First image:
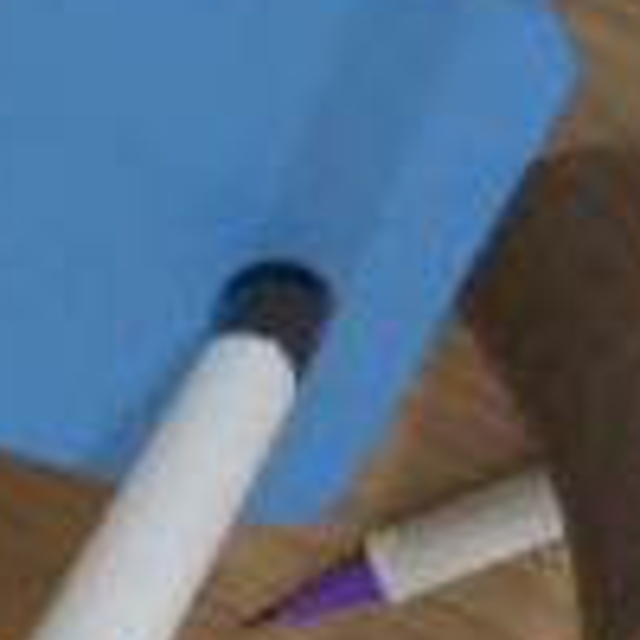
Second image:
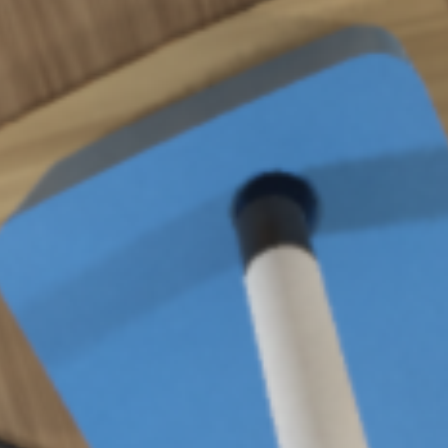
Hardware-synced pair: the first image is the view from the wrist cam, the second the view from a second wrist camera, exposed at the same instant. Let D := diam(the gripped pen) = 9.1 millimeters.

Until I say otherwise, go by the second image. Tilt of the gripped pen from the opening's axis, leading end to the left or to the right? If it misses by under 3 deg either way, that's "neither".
left
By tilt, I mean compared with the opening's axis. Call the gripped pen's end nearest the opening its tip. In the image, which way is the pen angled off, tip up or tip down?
Tip up
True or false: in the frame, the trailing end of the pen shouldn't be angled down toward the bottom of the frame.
True
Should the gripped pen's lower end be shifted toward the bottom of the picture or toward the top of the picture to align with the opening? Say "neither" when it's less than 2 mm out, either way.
neither
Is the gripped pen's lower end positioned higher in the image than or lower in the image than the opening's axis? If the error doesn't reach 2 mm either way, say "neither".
neither
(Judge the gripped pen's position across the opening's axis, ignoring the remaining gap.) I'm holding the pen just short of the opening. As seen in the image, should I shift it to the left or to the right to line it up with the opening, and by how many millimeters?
To the right, 0.9 mm
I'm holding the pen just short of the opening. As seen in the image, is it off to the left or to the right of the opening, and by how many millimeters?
To the left, 0.9 mm
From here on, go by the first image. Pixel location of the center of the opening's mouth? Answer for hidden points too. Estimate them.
(274, 312)
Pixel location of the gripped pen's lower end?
(279, 318)
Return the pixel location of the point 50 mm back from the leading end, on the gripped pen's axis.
(123, 600)
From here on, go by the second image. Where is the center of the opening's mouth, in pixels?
(276, 210)
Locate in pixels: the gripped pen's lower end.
(269, 221)
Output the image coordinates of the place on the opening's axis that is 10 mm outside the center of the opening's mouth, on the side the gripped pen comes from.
(274, 228)
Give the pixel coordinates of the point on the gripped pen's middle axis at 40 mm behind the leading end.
(315, 416)
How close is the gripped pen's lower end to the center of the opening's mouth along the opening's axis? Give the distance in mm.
2.7 mm
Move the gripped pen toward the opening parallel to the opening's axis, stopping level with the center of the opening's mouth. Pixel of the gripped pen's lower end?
(269, 216)
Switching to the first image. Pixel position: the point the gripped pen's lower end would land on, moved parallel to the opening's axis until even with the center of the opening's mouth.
(276, 302)
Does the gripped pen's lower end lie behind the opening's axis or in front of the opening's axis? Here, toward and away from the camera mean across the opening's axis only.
in front
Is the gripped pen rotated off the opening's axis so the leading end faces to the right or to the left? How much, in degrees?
right, 18 deg
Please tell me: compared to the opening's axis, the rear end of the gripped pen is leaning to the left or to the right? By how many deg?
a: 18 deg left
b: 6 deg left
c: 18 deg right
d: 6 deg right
a
